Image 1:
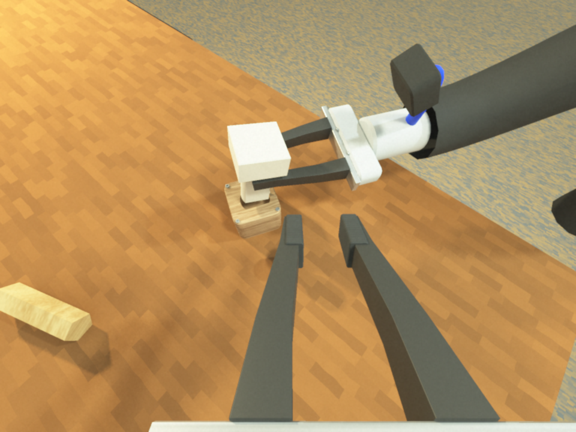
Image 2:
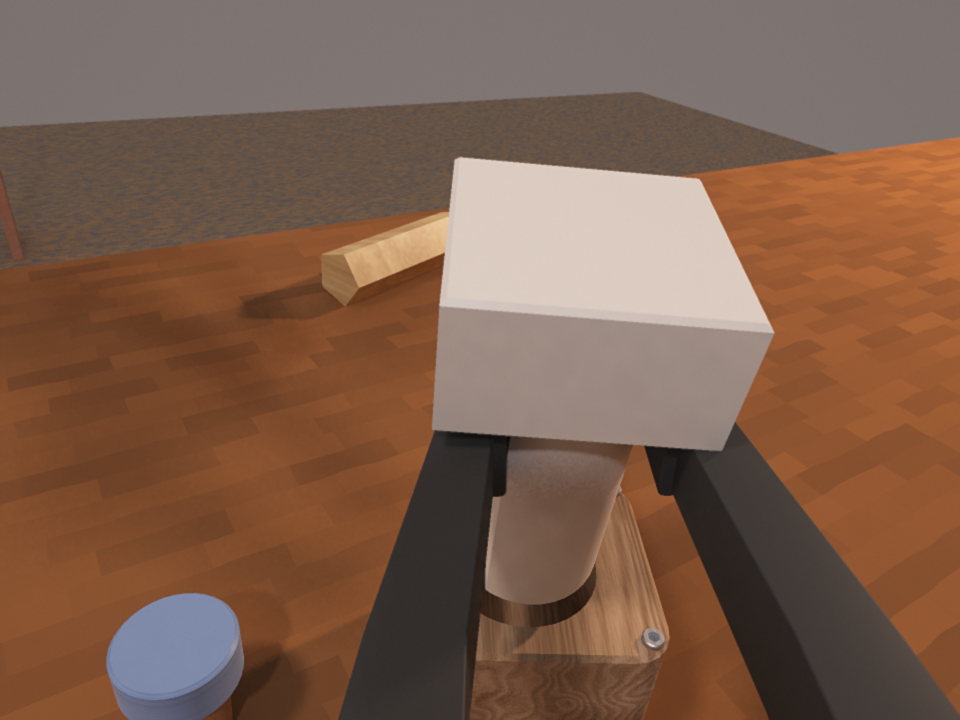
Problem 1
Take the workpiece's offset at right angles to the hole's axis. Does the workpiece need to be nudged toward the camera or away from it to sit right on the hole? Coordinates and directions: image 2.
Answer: Away from it
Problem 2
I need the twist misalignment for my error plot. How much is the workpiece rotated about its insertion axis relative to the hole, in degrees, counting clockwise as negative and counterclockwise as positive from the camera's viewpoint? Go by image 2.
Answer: -2.1°
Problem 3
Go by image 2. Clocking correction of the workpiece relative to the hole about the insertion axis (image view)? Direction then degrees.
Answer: CCW 2.1 deg
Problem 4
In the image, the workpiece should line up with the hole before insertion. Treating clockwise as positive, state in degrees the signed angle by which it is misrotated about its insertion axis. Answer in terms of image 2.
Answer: +2.1°
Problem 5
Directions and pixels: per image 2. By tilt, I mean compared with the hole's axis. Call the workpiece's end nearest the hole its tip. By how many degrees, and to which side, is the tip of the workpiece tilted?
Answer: 2.1° to the left
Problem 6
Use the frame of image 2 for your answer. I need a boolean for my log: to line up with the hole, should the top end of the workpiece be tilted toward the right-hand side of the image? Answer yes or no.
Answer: no
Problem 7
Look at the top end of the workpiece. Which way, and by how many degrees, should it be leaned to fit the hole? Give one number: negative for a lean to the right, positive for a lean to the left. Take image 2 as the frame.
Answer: +2.1°
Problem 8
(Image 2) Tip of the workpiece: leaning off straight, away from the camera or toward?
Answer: Away
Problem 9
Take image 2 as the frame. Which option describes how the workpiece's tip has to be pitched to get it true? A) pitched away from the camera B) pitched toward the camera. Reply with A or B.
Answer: B
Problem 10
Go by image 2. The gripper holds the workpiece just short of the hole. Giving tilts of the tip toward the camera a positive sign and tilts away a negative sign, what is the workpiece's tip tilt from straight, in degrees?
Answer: -8.3°
